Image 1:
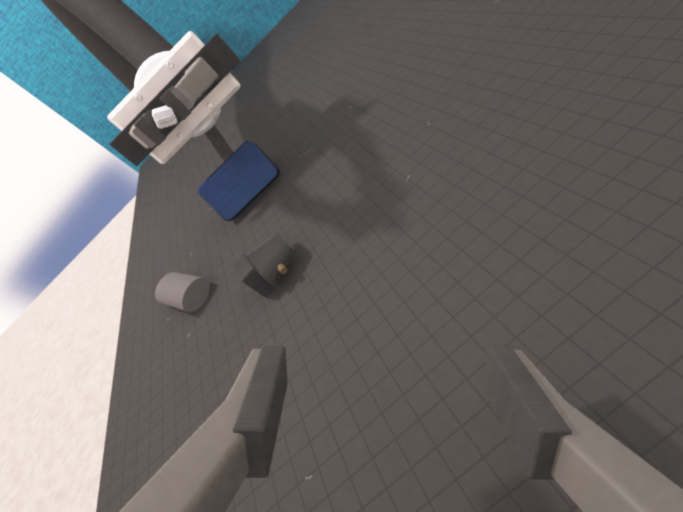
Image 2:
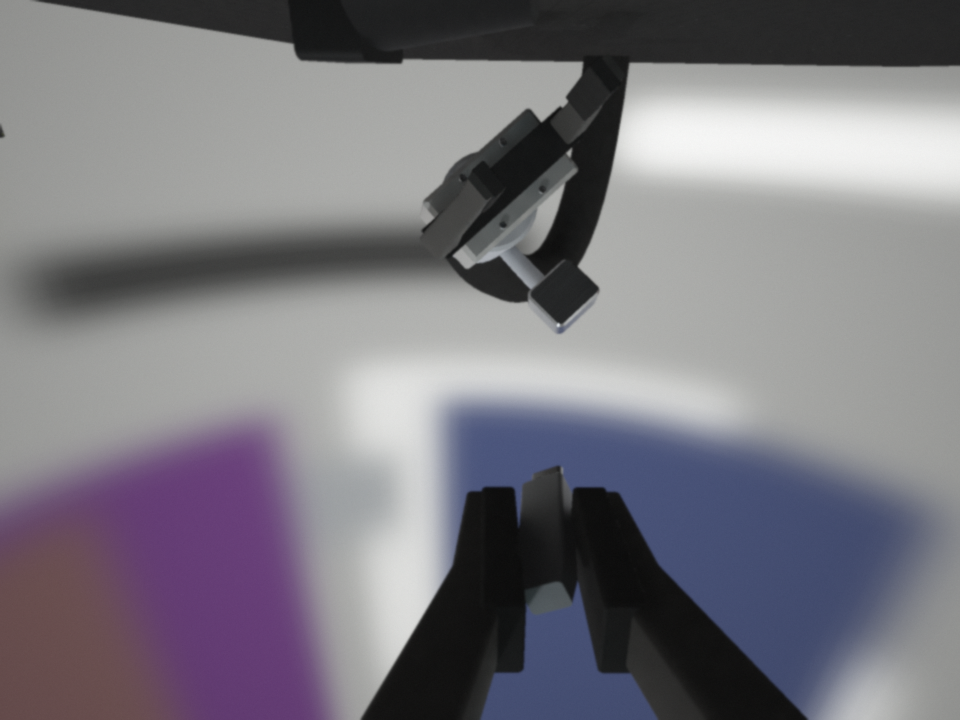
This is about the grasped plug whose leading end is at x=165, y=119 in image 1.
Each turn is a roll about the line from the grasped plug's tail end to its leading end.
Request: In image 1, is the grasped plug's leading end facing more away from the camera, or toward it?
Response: Toward
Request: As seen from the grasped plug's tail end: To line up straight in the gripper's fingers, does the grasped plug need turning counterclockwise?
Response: No
